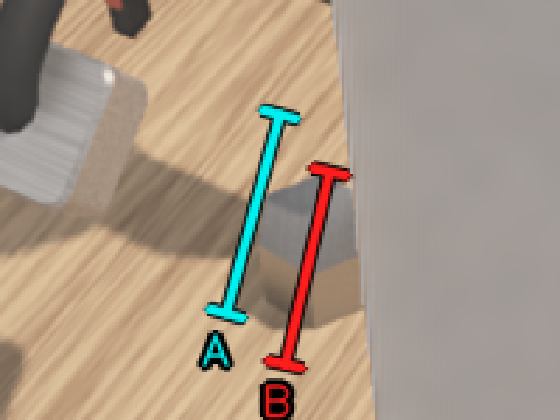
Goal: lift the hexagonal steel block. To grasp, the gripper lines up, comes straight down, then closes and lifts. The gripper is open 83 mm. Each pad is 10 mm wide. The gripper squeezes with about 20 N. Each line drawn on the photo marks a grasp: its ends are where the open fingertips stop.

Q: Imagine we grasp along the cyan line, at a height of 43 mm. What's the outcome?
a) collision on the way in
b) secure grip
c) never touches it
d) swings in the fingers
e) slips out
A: c
